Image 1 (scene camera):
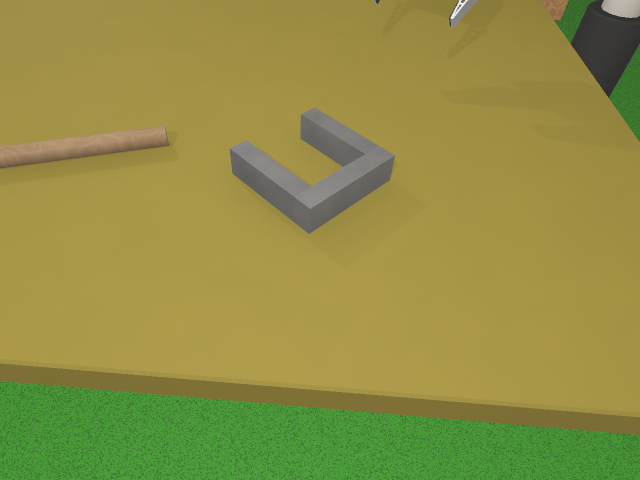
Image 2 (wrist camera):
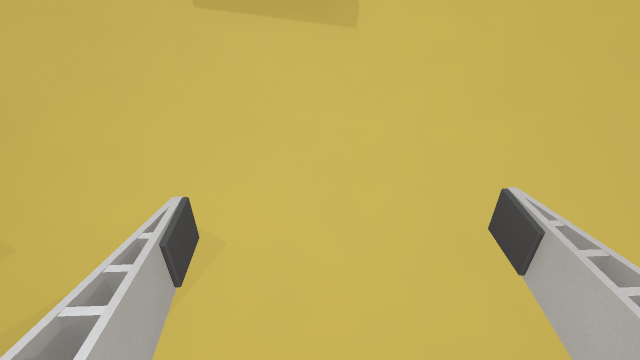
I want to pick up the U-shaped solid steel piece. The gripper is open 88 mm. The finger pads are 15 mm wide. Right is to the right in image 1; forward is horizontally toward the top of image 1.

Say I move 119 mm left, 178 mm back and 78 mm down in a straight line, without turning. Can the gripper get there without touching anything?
No
